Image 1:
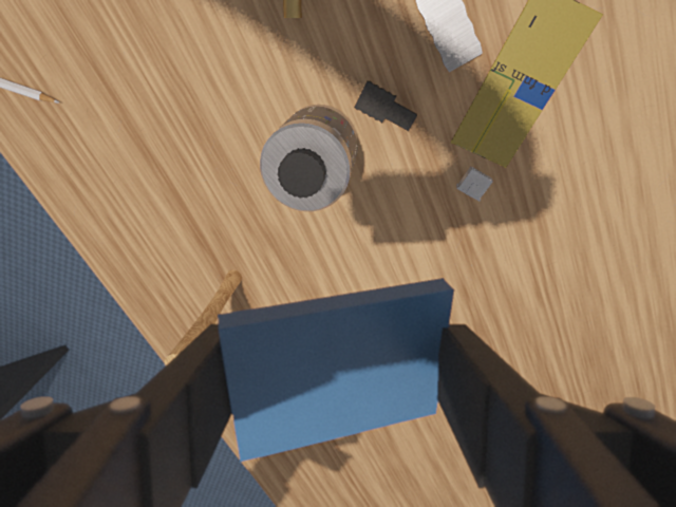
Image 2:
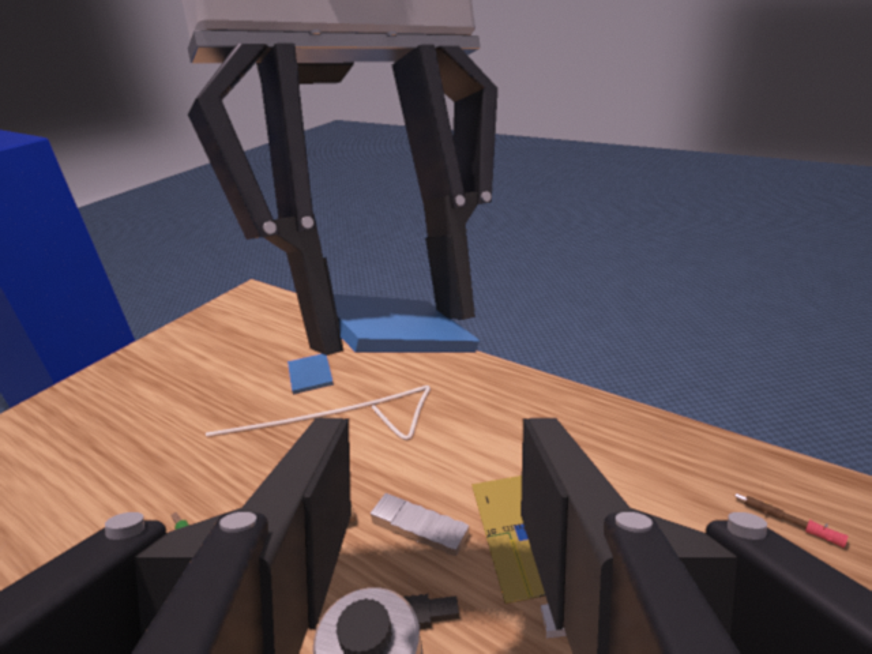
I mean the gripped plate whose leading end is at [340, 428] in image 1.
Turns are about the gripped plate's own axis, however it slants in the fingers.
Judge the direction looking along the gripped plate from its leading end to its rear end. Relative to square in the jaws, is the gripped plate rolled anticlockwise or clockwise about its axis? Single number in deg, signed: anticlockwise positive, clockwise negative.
-16
